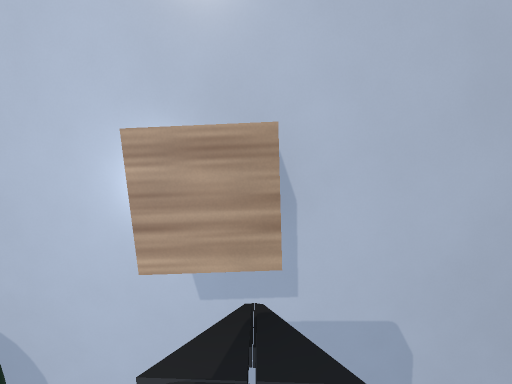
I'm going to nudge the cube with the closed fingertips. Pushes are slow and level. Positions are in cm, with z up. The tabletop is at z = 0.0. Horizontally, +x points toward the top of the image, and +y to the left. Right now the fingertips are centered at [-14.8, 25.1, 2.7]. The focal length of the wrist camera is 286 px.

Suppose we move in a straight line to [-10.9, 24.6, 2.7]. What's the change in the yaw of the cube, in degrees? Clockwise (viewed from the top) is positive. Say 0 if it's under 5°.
-11

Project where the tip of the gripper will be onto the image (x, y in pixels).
[266, 228]

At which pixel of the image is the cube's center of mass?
[215, 188]

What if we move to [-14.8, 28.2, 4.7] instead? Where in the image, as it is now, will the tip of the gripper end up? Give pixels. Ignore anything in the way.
[171, 342]

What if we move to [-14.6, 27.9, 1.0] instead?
[198, 288]

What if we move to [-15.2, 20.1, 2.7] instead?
[366, 319]
